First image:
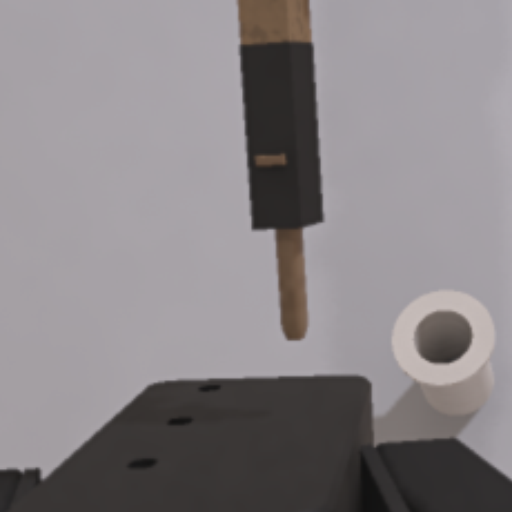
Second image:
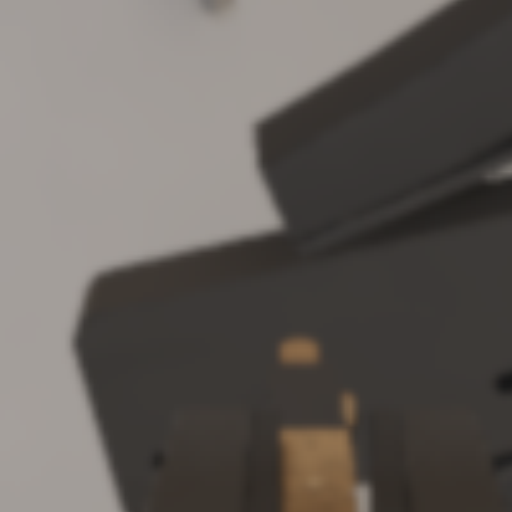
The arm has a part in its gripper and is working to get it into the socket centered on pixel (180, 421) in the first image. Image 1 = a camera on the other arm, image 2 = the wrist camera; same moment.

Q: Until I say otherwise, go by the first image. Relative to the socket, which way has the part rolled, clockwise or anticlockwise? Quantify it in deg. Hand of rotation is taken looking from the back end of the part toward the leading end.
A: Unclear from this view: somewhere between 32° clockwise and 4° clockwise. I'd look again from closer, or from another side.
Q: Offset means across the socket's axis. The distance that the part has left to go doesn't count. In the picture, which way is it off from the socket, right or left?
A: right
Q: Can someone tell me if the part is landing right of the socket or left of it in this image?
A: It's landing right of it.
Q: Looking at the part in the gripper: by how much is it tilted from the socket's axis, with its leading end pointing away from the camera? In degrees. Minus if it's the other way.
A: 1
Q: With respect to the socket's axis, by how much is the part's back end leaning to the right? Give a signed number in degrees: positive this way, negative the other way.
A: -1
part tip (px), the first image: (295, 339)
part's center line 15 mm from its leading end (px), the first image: (285, 186)
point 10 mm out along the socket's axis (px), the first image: (173, 321)
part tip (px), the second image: (298, 347)
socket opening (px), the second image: (340, 421)
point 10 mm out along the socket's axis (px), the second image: (344, 456)
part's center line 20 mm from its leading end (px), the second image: (305, 419)
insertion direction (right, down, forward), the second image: [-0.03, -0.38, 0.92]
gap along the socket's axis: 8 mm
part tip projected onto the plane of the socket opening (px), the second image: (297, 323)
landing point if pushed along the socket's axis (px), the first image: (299, 414)
